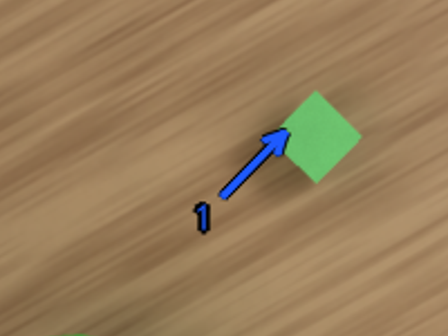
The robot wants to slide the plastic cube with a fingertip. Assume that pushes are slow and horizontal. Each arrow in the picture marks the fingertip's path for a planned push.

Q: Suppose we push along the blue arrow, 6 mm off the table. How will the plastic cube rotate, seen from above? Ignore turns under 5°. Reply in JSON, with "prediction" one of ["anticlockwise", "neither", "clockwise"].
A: {"prediction": "clockwise"}
